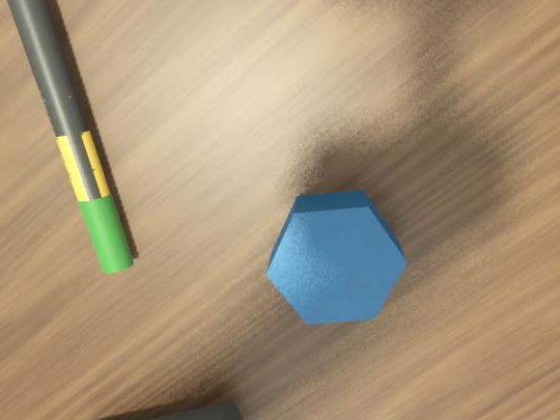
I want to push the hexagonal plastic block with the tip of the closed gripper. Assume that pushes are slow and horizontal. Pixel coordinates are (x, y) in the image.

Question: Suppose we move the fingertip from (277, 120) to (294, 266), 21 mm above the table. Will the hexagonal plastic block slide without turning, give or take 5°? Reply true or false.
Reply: false
